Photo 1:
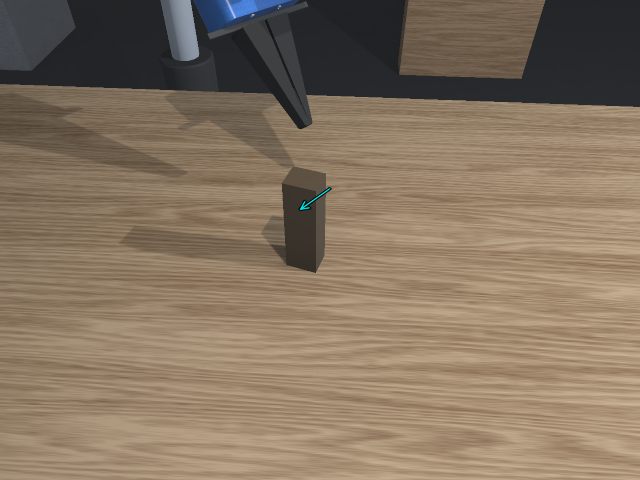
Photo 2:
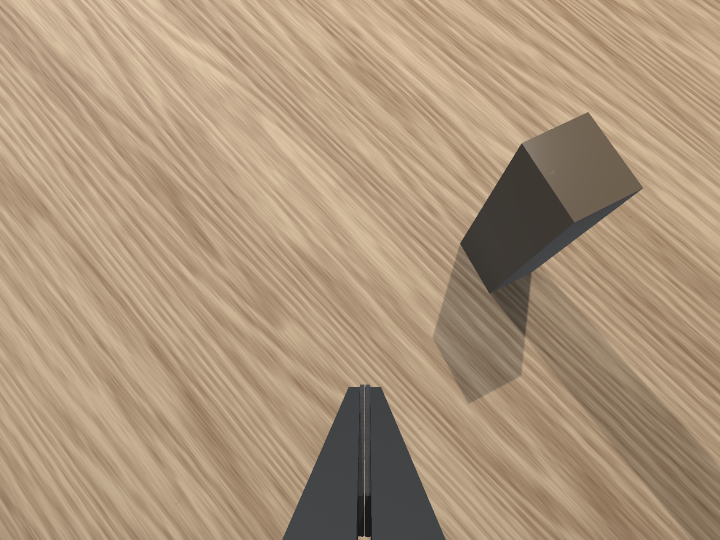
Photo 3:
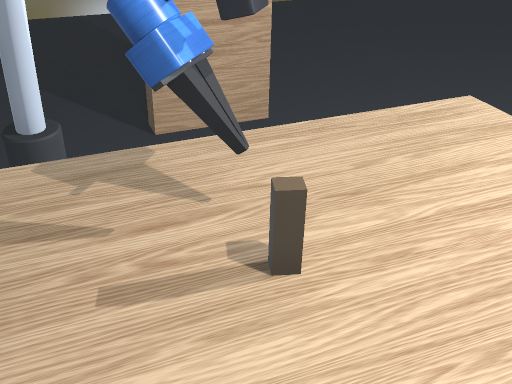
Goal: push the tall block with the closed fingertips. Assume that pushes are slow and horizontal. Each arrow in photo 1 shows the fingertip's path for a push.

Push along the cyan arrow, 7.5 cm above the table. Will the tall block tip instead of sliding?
Yes.
